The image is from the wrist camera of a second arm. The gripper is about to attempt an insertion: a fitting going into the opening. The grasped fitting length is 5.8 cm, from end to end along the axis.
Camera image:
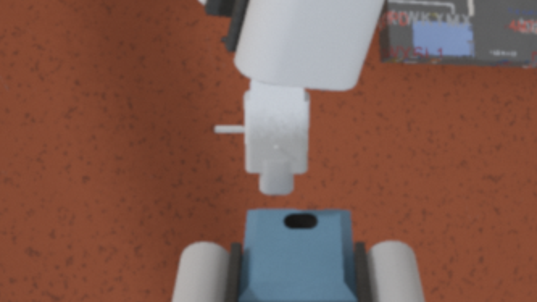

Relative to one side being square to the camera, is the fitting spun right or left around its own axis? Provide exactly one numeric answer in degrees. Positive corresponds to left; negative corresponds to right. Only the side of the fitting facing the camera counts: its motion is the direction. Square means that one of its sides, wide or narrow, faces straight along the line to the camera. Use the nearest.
0.4
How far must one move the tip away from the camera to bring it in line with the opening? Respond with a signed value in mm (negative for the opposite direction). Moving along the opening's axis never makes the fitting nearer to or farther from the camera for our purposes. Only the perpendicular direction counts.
-2
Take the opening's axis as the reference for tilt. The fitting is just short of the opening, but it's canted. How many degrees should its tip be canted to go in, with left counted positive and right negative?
-1.5°
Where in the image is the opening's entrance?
(300, 221)
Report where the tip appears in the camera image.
(276, 187)
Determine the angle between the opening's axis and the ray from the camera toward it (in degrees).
48.5°
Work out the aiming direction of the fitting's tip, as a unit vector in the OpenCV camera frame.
[-0.02, 0.88, 0.48]
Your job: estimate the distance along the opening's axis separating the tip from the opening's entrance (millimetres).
7 mm
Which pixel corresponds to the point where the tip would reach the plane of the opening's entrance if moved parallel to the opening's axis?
(277, 216)
